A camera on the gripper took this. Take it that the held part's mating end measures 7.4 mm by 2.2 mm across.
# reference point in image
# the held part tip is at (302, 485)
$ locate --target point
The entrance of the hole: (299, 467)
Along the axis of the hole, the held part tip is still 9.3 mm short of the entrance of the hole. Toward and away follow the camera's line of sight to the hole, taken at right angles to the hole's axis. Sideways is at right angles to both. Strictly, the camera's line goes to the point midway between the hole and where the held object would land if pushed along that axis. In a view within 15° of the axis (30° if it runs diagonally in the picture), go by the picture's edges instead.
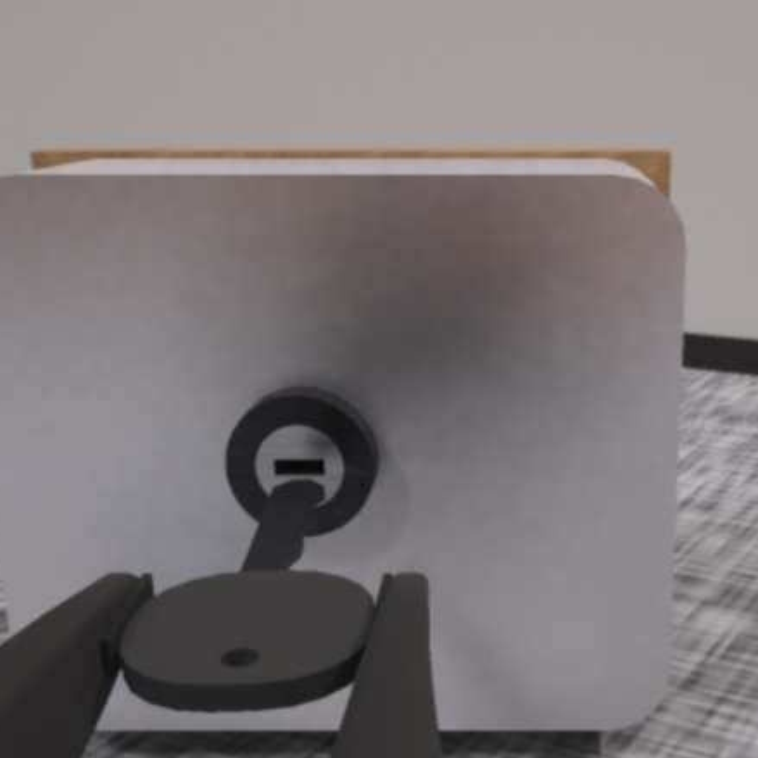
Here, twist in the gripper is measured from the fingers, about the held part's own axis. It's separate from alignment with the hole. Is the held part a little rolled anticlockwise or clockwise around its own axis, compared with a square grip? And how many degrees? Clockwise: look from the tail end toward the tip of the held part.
0°
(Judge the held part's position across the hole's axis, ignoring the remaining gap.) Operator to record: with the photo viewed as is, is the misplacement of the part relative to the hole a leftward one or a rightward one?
Rightward
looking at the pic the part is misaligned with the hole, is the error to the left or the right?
to the right
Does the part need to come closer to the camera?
No.
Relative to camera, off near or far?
Near
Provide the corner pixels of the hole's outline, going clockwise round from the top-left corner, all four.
(273, 459), (324, 459), (325, 475), (274, 475)
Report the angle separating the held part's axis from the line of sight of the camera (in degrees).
22
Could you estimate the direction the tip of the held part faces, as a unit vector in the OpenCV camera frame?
[-0.06, -0.36, 0.93]
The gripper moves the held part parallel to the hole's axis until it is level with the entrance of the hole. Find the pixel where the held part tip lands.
(313, 466)
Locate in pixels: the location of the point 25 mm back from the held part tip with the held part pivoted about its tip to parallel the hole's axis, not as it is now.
(265, 549)
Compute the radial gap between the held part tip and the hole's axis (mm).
2.2
